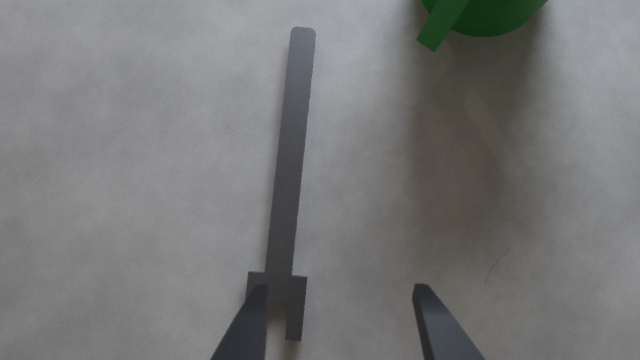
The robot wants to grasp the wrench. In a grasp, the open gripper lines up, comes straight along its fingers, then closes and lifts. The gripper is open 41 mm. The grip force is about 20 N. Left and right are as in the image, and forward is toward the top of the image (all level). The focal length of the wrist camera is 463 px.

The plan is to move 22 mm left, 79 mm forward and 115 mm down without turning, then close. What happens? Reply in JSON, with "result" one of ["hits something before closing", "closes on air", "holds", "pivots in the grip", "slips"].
{"result": "holds"}

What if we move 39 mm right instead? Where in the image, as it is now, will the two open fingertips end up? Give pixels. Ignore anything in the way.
(406, 290) and (548, 289)

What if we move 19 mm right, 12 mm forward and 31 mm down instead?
(331, 247) and (446, 247)

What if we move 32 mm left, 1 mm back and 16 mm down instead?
(171, 287) and (301, 287)
